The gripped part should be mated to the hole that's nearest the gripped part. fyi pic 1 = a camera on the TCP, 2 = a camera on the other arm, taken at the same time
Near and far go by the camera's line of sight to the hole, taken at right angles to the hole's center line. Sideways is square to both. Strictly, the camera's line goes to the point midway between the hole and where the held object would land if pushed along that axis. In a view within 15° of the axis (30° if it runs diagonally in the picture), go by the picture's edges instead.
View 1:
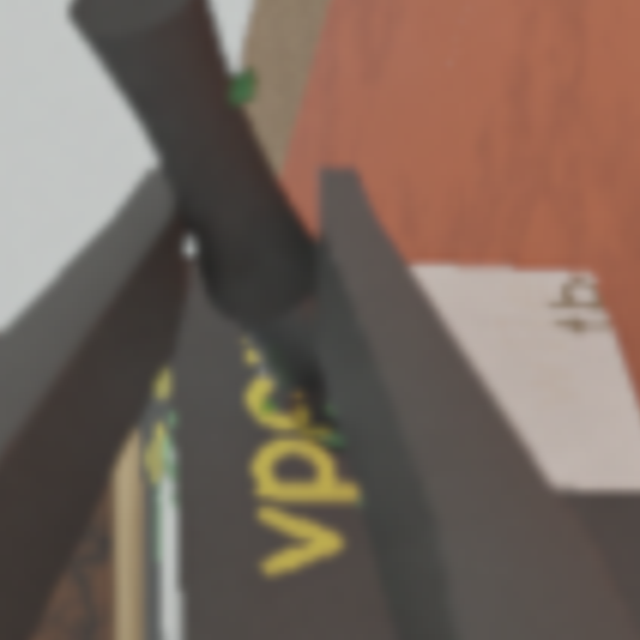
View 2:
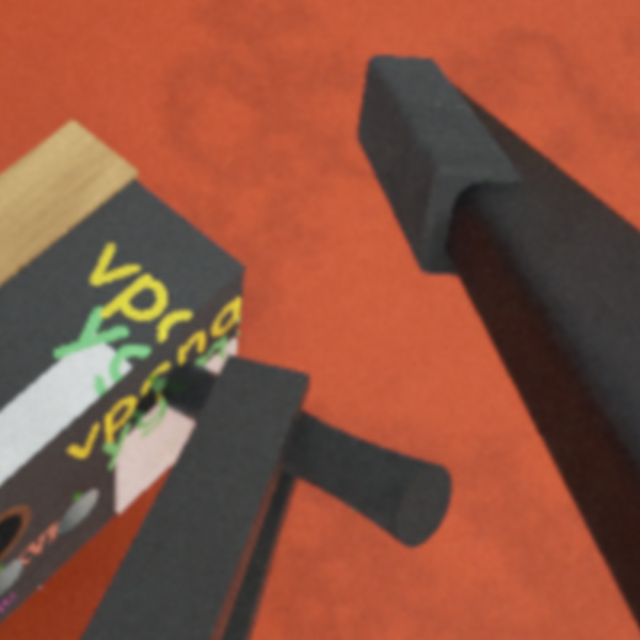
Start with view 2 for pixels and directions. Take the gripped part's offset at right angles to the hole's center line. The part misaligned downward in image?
No
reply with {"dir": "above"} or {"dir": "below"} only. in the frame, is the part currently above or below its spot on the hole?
{"dir": "above"}
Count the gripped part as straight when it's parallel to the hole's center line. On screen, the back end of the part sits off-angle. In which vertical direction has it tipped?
Up
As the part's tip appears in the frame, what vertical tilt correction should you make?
Tip tilted up
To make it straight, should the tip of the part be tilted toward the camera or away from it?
The tip should be tilted 25° toward the camera.
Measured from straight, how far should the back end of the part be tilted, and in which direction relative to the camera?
25°, away from the camera
